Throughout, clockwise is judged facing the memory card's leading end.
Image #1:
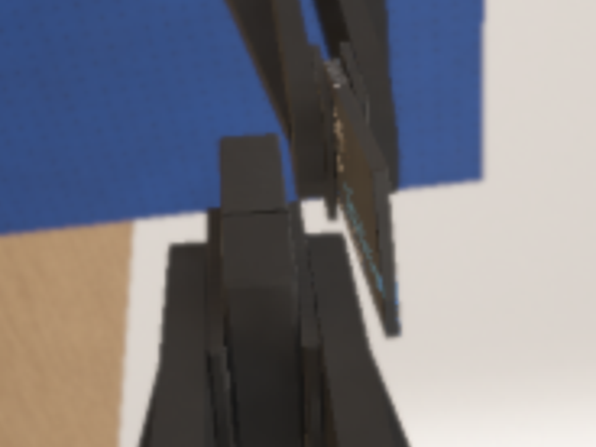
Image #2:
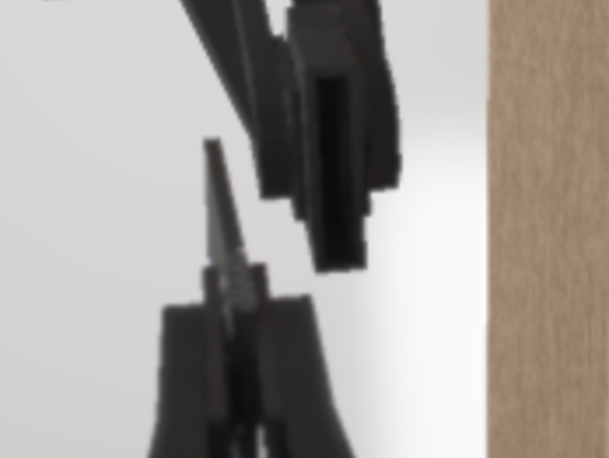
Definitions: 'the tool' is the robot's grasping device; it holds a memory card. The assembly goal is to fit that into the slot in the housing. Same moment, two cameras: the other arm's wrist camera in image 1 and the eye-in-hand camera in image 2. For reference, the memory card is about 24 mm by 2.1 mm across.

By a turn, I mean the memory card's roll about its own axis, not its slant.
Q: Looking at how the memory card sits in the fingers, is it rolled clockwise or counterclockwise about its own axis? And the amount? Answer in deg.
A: 3° counterclockwise
